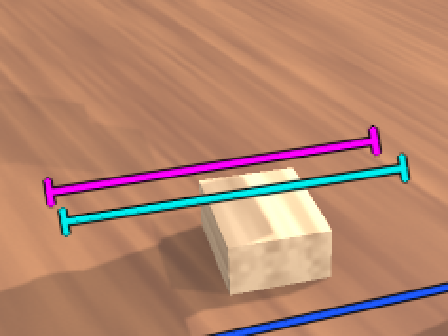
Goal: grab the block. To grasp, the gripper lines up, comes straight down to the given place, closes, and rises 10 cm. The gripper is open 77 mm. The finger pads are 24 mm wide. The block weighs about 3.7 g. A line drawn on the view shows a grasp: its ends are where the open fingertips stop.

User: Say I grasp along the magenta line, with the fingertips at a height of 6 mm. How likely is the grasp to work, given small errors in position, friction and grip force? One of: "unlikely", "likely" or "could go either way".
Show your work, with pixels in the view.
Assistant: Open fingertips: (49, 192) and (374, 141)
Way in: clear.
Between the pads: nothing. They close 2 mm to the side of it.
Answer: unlikely
